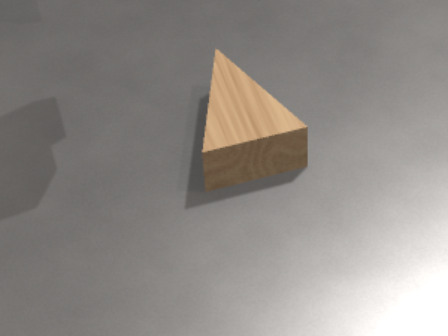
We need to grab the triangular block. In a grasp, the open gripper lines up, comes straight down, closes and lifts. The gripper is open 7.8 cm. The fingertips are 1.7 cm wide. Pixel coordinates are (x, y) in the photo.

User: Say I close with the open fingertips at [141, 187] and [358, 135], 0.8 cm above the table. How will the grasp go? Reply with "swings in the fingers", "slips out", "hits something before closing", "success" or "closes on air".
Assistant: success
